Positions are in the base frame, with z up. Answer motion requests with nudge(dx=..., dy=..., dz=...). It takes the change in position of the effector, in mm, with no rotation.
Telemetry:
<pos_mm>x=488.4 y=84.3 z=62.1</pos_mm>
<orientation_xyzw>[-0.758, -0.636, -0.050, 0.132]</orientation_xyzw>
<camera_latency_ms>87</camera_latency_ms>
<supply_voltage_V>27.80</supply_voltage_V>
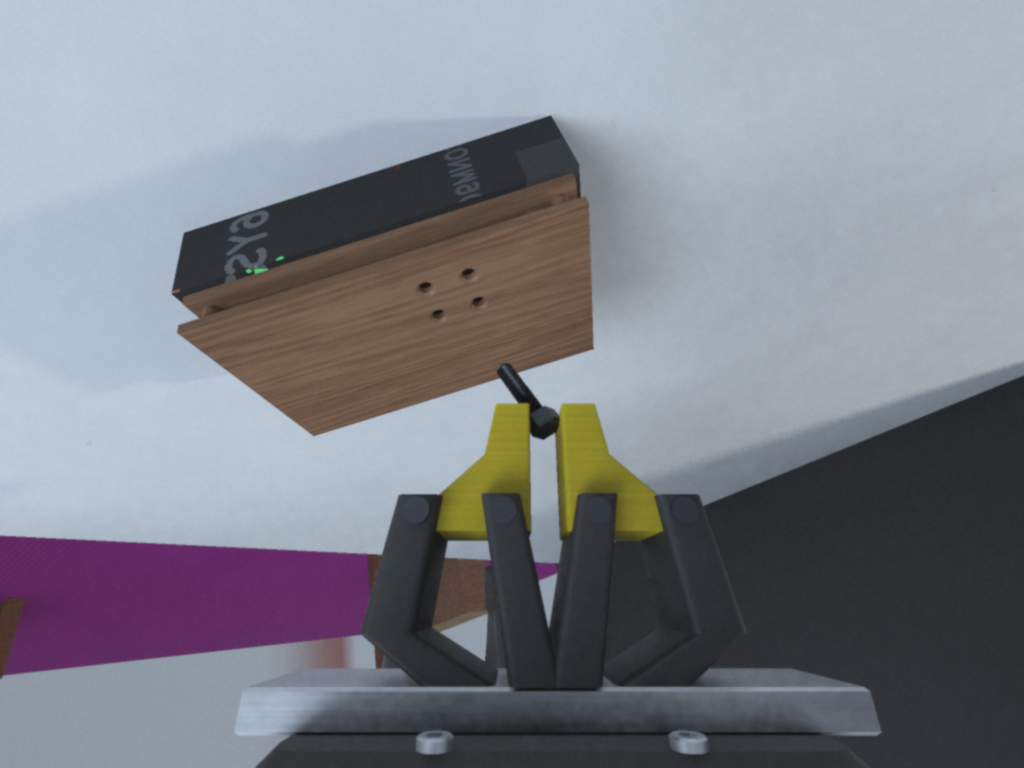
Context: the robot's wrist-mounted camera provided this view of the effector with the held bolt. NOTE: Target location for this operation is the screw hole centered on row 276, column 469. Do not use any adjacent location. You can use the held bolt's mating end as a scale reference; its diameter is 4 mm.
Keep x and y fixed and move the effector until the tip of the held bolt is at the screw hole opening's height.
nudge(dx=0.0, dy=0.0, dz=-44.5)
